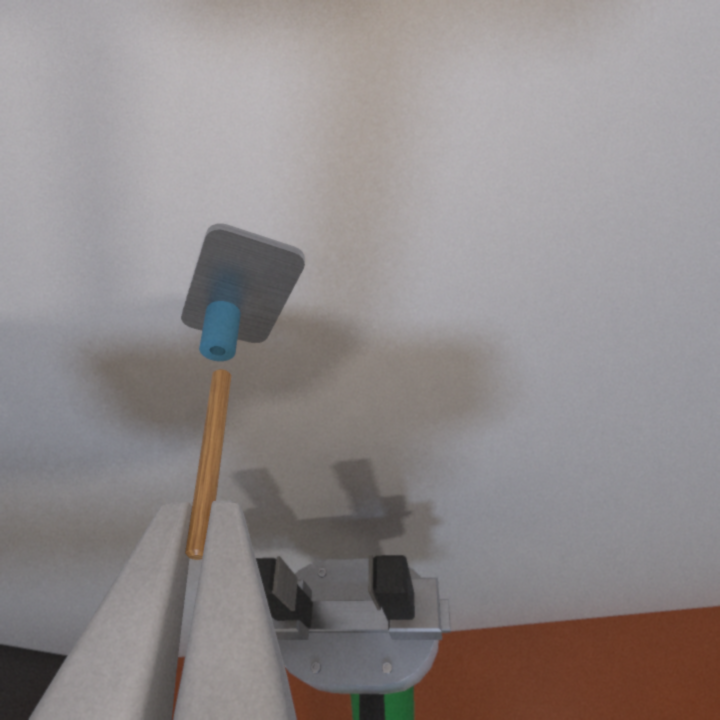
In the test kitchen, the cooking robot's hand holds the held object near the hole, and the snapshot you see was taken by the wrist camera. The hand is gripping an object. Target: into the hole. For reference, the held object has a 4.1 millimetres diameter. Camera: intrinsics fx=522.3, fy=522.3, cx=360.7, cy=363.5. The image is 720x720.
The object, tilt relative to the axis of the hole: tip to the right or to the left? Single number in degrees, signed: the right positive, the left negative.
0
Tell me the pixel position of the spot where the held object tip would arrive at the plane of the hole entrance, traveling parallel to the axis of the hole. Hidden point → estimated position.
(233, 291)
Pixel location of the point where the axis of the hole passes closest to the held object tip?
(205, 427)
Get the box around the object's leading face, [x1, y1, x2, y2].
[216, 369, 228, 376]
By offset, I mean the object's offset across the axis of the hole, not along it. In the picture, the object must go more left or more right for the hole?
More left
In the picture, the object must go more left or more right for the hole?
More left
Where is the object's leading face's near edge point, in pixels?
(222, 369)
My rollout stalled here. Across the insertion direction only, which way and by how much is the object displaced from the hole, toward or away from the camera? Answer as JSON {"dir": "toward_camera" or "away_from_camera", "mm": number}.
{"dir": "toward_camera", "mm": 24.9}
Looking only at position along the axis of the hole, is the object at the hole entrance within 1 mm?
No
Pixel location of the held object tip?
(222, 372)
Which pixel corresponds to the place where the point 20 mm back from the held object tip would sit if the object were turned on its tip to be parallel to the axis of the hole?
(210, 455)
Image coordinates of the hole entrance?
(217, 350)
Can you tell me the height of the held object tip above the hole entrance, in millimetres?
24.5 mm
